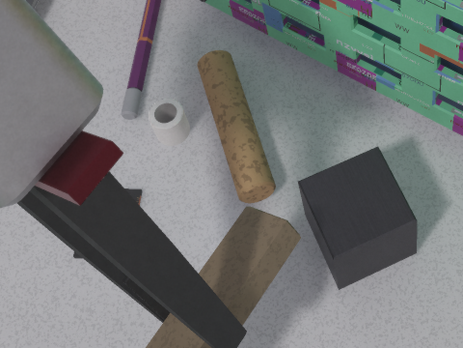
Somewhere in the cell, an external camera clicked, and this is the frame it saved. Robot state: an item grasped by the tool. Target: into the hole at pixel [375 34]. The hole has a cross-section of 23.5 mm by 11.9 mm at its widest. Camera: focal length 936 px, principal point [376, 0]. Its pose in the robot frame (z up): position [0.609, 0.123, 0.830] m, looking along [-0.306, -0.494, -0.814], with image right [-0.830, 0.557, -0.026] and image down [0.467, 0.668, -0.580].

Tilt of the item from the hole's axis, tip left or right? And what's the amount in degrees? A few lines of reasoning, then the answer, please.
Tip at [274, 220]
50 mm back along its center line: [194, 336]
If it were straight, that would be at [193, 335]
The difference has a component of 0.9 px right
At about 2.82 px/mm, that's 0.9 / 2.82 = 0.3 mm
Its rear end leans asin(0.3 / 50) = 0° that way
=> 0°
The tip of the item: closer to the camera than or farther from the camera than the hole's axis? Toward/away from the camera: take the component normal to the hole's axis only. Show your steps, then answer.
Tip at [274, 220], hole at [375, 34]
Gap along the axis ≈ 87.4 mm
Pushed straight in, it lands at [392, 52]
Its miss has a component of 5.0 px farther from the camera
Scale that way ≈ 1.08 px/mm
Offset = 5.0 / 1.08 = 4.6 mm
=> Farther
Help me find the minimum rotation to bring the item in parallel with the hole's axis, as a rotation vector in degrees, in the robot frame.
[0, -1, 0]
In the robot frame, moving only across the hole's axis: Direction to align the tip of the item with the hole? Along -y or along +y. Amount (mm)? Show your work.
Move right ≈ -9.9 mm, along [-0.40, 0.86, -0.33]
Move farther from the camera ≈ -4.7 mm, along [0.14, -0.30, -0.94]
y: -9.9 × 0.86 + -4.7 × -0.3 = -7.1 mm
=> -y, 7.1 mm
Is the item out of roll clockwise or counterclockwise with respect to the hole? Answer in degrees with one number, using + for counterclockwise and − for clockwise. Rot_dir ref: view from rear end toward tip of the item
28
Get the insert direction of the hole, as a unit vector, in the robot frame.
[-0.91, -0.42, 0.00]
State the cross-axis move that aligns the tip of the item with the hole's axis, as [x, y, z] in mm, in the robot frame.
[3.3, -7.1, 7.7]
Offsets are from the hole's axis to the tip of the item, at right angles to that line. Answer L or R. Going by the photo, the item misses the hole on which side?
R
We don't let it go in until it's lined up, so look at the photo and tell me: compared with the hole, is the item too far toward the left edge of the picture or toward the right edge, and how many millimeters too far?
Toward the right edge, 9.9 mm
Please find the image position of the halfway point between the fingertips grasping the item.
[206, 329]
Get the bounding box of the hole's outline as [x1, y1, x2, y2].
[351, 14, 400, 53]
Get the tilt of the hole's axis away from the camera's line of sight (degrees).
63°
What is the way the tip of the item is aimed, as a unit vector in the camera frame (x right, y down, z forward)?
[0.52, -0.71, 0.47]
